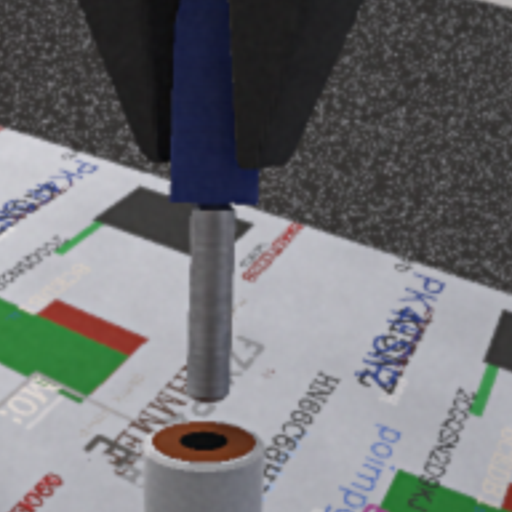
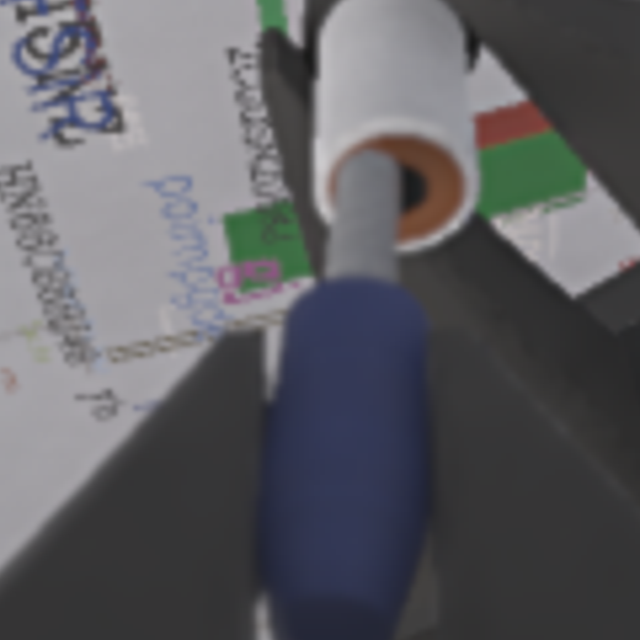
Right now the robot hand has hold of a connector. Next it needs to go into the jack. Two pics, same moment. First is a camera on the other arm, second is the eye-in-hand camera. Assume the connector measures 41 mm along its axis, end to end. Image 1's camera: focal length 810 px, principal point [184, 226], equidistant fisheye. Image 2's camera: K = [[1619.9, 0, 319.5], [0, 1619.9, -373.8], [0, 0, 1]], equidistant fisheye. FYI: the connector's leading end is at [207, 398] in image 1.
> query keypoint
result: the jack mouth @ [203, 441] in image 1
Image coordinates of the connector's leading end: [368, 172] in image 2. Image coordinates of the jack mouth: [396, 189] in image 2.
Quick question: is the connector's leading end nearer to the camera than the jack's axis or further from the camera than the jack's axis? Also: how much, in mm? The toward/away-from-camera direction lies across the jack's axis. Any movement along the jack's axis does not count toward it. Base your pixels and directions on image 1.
Further, 3.7 mm
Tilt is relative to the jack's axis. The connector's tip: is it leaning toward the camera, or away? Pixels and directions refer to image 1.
toward
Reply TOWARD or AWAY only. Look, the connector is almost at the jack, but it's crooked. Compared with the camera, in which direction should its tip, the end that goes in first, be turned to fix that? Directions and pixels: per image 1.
AWAY
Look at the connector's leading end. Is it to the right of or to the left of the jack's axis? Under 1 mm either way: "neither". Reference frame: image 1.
neither
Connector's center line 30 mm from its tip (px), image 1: [217, 70]
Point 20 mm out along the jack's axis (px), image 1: [207, 217]
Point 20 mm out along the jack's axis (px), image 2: [403, 392]
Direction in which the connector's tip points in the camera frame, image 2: [0.06, -0.18, 0.98]
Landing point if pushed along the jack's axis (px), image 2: [368, 149]
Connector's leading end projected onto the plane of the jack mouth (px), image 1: [207, 425]
